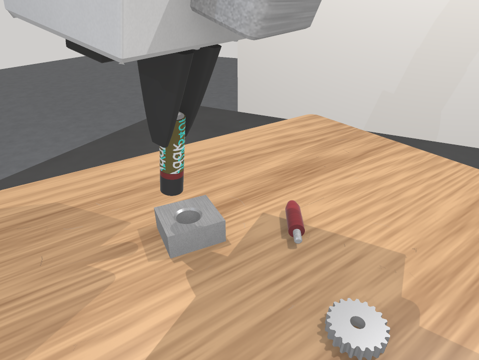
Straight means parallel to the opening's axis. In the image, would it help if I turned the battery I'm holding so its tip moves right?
Yes
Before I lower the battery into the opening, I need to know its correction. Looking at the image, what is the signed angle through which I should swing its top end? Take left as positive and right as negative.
6°
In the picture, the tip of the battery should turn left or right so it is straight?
right
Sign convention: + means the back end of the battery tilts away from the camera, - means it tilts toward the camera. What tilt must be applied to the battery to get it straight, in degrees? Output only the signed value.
+5
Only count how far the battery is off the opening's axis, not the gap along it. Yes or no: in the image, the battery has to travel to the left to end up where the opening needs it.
No
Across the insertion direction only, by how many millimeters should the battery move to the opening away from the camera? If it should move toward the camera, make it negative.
+6 mm
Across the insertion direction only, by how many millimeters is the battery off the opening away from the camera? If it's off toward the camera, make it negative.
-6 mm
